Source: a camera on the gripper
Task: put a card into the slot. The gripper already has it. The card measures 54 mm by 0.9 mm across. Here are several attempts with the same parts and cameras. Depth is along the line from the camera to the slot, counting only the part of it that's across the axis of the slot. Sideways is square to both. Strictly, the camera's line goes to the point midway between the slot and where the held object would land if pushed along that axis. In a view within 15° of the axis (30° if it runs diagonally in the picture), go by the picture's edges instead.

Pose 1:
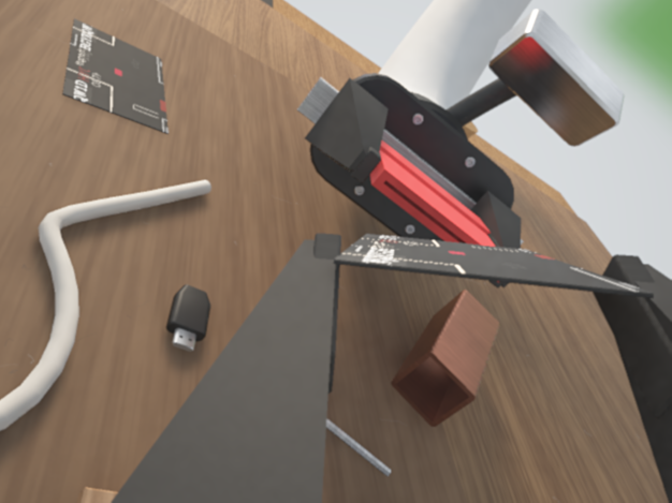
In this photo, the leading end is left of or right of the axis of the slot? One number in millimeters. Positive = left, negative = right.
2.1
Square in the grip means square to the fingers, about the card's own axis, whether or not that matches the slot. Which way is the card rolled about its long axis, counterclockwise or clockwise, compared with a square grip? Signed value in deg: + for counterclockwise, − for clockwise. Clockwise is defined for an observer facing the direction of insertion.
-1.1
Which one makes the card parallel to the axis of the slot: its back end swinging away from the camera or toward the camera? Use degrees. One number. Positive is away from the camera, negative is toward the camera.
18.2
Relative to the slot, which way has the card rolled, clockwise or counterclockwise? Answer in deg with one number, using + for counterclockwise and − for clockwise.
33.9
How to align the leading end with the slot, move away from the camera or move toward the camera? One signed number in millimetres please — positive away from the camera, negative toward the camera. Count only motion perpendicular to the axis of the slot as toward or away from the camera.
-2.4
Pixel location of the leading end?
[444, 242]
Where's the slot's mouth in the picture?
[444, 228]
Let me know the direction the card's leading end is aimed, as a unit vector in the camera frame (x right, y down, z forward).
[0.15, -0.08, 0.99]

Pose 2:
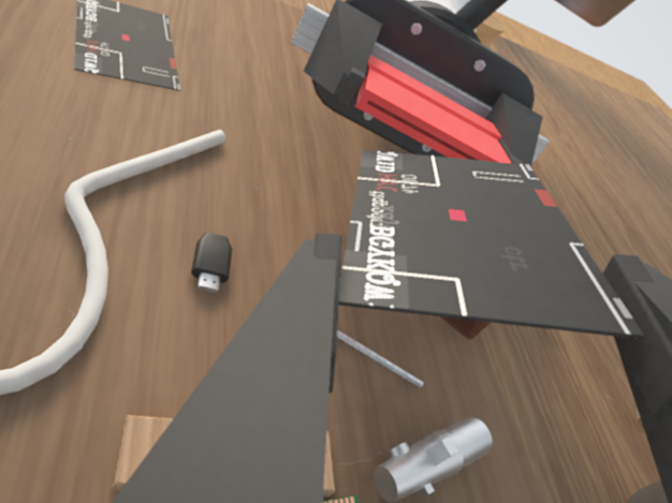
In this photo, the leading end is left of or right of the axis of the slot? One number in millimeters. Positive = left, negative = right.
-0.7
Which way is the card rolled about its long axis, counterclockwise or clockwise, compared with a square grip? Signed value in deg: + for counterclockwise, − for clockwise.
0.2
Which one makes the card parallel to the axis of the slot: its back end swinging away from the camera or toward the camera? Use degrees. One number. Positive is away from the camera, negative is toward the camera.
0.5
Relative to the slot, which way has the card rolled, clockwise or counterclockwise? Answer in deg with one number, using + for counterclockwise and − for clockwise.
23.8
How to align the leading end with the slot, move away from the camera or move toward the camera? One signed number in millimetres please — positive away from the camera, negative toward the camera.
-3.3
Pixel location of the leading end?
[444, 158]
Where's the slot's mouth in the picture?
[437, 139]
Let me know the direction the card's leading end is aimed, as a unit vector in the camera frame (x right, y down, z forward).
[0.11, -0.49, 0.86]

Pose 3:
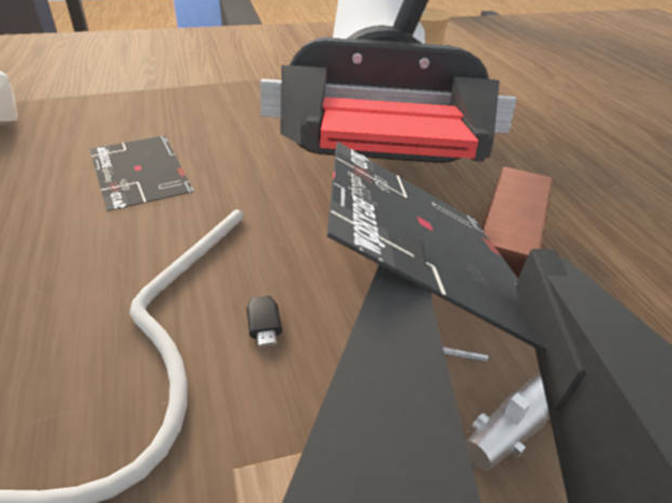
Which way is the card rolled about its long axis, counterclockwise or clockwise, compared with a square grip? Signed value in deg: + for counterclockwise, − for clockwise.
-25.5
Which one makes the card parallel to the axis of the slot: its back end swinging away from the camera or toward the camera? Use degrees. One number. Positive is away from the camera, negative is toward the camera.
4.8
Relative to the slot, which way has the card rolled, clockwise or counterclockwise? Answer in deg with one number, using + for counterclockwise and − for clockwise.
-25.5
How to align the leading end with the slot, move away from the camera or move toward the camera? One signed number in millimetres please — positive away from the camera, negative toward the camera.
-4.8
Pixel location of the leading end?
[406, 182]
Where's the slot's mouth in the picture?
[398, 144]
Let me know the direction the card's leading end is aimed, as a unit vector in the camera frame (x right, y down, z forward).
[0.03, -0.37, 0.93]

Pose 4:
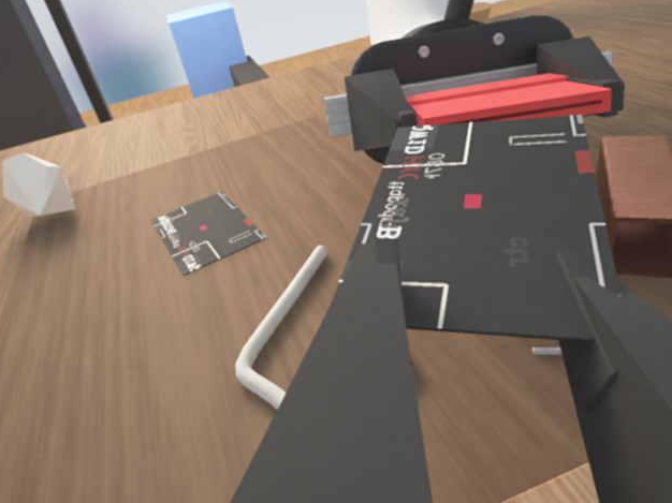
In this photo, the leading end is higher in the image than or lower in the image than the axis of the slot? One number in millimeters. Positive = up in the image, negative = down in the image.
-6.2
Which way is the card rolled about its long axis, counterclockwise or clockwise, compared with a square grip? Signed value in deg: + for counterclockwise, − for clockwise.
15.3
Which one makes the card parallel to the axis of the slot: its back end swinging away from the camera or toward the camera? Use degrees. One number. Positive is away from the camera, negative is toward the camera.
6.1
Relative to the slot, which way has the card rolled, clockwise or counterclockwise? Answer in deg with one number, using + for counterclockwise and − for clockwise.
0.4
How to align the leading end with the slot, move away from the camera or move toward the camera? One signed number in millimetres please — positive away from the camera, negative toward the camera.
11.4
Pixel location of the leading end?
[484, 122]
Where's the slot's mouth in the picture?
[516, 114]
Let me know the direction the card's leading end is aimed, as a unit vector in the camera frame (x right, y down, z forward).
[0.28, -0.63, 0.73]

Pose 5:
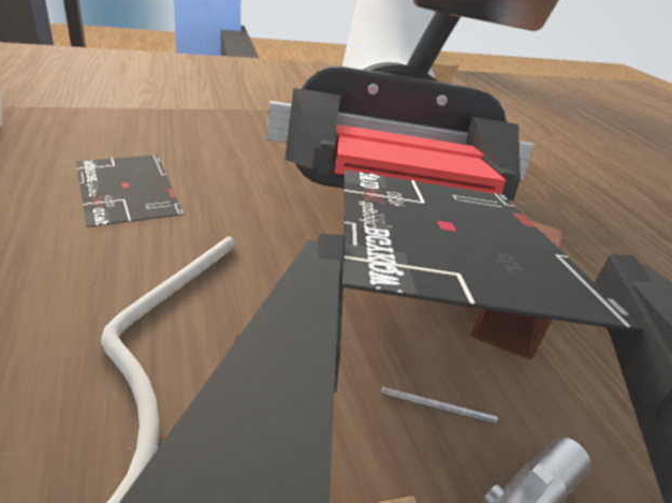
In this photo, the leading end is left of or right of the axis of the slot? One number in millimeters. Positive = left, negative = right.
0.0
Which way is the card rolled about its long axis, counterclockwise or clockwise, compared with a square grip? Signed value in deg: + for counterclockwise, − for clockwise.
-5.0
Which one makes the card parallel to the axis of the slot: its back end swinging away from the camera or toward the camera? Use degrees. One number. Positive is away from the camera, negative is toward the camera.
0.1
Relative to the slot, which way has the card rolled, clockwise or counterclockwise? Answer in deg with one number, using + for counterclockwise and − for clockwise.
0.0
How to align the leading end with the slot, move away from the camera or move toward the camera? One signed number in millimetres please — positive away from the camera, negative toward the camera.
0.0
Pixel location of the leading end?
[423, 183]
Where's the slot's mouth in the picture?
[419, 176]
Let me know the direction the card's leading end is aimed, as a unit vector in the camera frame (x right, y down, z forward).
[0.03, -0.37, 0.93]

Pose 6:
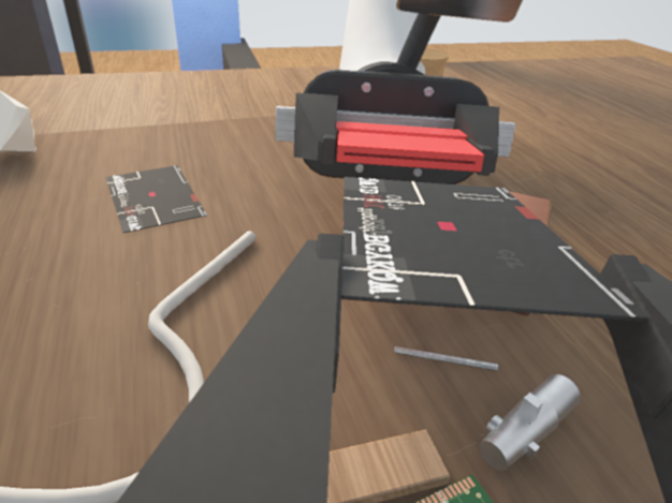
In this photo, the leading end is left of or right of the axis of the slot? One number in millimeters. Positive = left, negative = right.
0.0
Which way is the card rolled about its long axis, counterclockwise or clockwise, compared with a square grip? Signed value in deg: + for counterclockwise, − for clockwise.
0.0
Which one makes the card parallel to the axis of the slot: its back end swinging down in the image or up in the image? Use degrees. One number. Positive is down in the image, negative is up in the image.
0.0
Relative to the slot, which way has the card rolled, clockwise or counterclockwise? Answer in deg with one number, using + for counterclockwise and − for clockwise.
0.0
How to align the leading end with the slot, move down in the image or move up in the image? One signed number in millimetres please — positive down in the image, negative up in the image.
0.0
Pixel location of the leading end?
[424, 183]
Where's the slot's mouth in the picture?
[409, 158]
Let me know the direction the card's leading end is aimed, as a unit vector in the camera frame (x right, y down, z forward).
[0.03, -0.37, 0.93]

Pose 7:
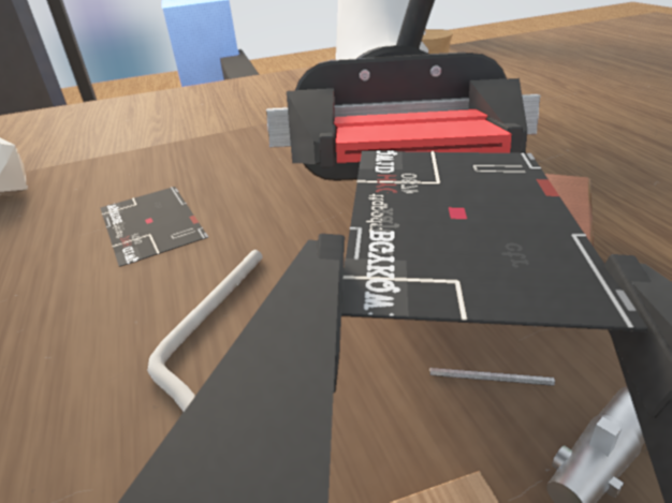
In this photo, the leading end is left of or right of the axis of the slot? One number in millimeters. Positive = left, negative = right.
-5.4
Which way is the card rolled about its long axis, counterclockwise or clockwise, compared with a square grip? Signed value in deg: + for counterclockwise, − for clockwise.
4.8
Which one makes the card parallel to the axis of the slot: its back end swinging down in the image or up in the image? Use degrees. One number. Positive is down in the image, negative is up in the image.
-9.1
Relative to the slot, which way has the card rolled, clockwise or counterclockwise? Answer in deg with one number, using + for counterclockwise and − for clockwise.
-2.3
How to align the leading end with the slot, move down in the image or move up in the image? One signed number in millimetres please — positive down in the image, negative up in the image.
0.7
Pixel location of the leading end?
[444, 153]
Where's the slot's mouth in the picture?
[422, 148]
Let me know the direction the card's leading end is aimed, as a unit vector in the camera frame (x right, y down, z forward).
[0.11, -0.51, 0.85]

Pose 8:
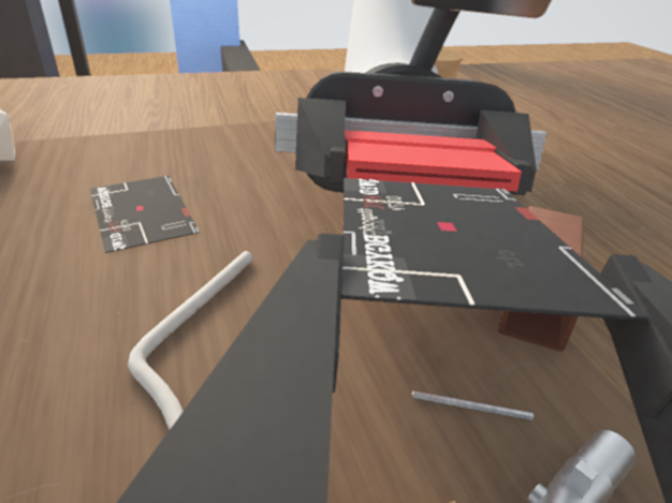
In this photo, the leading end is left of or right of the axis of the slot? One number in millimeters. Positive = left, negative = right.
4.3
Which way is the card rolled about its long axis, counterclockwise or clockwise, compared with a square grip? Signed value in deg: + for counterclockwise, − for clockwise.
0.0
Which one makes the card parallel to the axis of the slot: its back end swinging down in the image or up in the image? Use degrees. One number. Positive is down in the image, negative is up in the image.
0.0
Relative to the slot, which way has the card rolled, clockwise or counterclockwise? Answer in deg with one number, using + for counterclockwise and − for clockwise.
0.0
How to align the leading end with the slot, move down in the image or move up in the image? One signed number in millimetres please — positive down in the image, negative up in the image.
-1.3
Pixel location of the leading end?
[424, 184]
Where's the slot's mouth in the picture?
[433, 175]
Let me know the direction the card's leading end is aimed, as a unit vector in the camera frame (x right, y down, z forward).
[0.03, -0.37, 0.93]
